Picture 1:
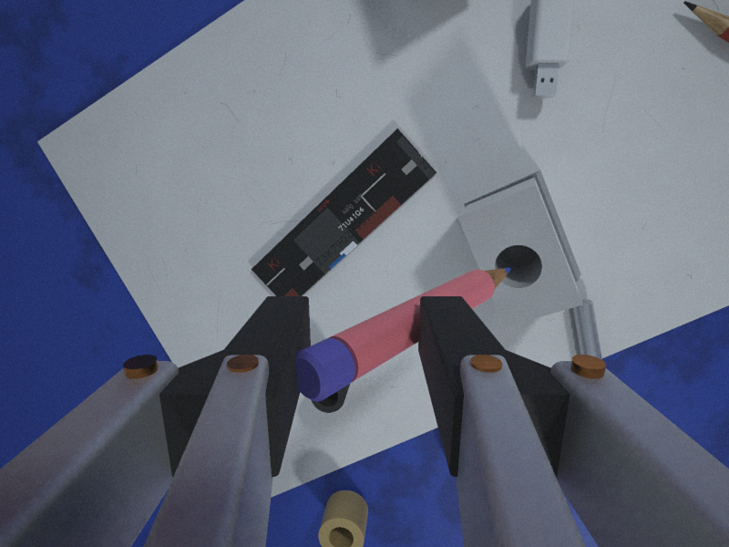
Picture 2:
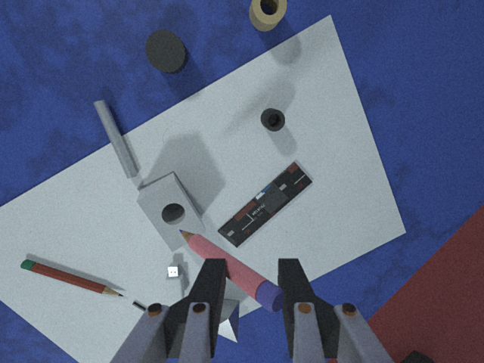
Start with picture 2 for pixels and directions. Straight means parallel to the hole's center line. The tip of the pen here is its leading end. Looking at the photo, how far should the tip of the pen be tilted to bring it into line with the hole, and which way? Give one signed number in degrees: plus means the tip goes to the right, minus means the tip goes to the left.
21°
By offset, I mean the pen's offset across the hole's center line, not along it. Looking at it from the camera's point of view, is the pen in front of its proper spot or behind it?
behind
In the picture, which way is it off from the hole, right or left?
right
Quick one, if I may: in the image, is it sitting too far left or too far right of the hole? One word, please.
right
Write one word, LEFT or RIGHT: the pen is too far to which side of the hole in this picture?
RIGHT
